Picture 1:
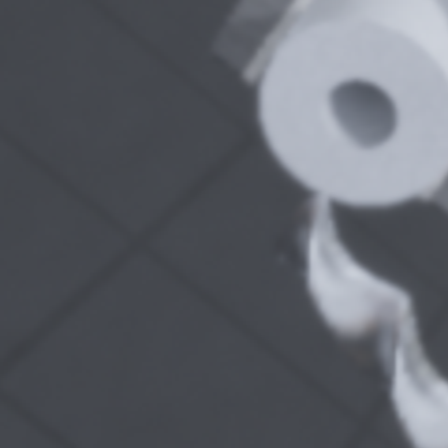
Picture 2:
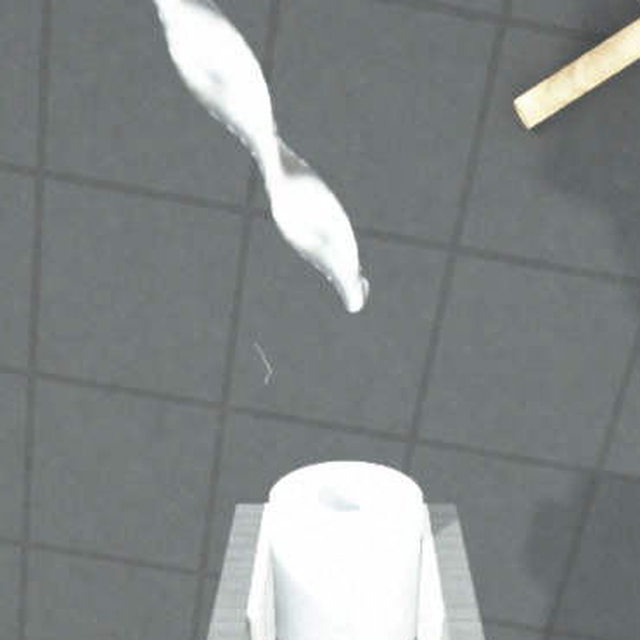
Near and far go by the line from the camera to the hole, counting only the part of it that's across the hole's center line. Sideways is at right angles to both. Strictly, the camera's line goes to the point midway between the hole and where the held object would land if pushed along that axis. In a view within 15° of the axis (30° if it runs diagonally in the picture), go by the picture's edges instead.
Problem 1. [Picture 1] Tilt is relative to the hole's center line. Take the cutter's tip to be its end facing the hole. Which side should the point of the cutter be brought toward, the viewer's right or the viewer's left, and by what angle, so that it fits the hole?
The viewer's right, 31°
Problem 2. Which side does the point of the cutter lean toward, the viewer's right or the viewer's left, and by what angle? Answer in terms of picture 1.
The viewer's left, 31°
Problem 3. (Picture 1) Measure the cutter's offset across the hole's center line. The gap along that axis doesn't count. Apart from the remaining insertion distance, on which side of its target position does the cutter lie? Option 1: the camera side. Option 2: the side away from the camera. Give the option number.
1
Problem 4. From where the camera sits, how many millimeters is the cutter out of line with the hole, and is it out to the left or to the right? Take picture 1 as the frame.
1.1 mm, to the left
